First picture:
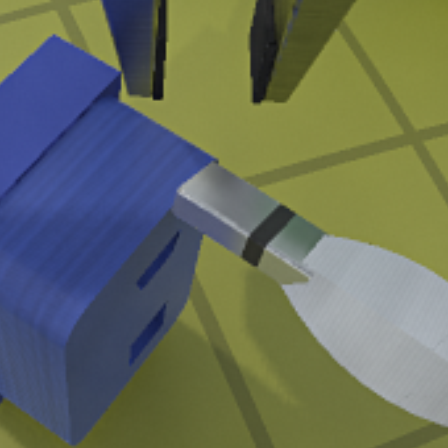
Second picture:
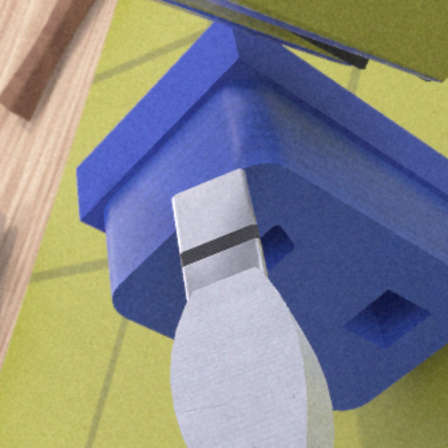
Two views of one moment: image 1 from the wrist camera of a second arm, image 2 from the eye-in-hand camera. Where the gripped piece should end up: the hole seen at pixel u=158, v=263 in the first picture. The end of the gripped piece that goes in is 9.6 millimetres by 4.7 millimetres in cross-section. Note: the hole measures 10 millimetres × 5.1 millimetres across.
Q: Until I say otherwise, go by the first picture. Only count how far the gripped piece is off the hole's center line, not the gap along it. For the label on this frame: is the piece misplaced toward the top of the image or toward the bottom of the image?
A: Top

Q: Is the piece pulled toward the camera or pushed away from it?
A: pulled

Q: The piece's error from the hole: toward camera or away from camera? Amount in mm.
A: Toward camera, 9.0 mm.

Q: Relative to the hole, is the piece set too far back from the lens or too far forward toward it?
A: Too far forward toward the lens, 9.0 mm.
